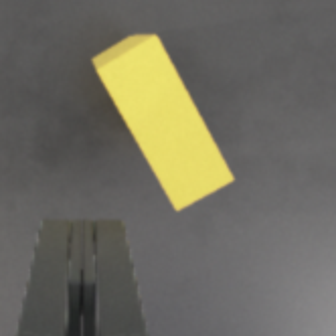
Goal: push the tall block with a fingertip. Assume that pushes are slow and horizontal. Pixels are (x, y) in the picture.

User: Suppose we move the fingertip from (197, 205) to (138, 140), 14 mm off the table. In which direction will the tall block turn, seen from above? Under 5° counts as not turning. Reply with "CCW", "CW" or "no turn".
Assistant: CW
